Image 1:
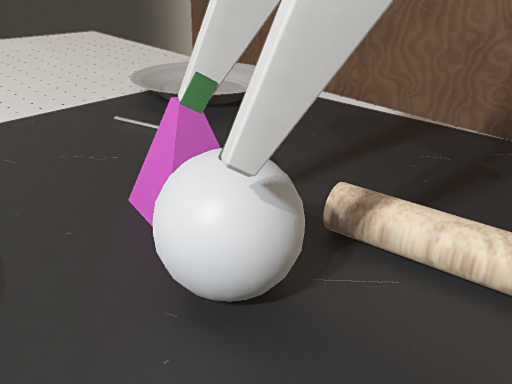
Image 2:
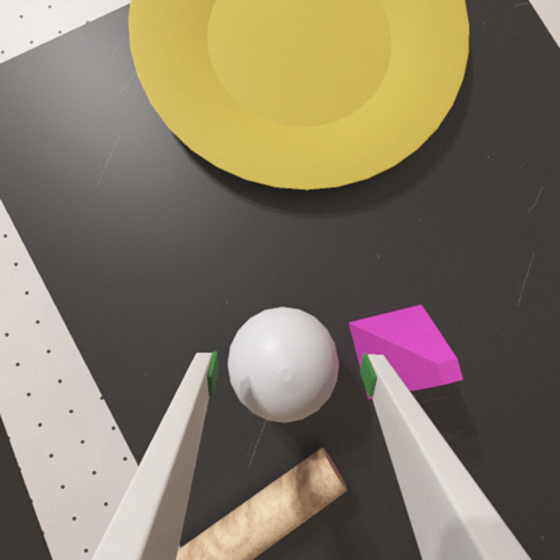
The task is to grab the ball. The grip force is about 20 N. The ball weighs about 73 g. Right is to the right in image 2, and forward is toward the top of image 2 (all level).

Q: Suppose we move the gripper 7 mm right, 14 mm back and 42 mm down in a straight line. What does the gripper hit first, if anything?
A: The ball
